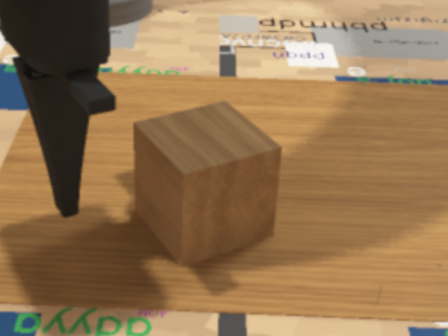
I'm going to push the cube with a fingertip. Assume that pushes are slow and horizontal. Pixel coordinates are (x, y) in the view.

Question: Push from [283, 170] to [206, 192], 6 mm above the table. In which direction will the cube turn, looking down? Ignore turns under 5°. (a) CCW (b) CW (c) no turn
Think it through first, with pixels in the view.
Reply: In the view, it goes mostly left.
The center of mass is at [204, 180]. Projected to the push's height, it's at [203, 211].
The push's line passes above the center of mass.
Pushing left, above the center of mass, turns it counterclockwise.
Answer: a
